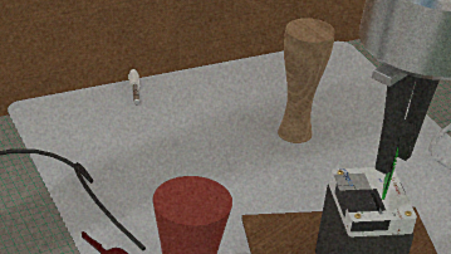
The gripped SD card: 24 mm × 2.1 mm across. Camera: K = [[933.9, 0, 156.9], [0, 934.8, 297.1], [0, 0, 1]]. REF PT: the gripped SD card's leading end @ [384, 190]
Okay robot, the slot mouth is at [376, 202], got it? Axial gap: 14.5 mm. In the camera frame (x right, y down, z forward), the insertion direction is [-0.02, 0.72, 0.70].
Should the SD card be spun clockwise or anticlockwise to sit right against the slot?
anticlockwise
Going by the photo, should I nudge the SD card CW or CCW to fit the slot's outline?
Nudge it 20.2° CCW.
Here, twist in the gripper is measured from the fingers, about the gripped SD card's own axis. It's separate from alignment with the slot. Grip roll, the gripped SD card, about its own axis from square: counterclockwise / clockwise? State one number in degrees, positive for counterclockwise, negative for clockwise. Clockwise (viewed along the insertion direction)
29.8
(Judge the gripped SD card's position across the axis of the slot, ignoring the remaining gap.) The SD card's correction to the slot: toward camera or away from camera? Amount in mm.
Away from camera, 2.9 mm.
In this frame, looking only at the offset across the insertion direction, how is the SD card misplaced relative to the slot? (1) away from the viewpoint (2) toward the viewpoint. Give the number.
2
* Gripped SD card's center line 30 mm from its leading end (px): [395, 155]
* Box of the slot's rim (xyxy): [370, 192, 383, 213]
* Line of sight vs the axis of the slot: 53.3°
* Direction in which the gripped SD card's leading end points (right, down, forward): [-0.10, 0.72, 0.69]
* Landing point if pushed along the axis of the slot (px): [380, 206]
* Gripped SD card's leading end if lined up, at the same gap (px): [380, 186]
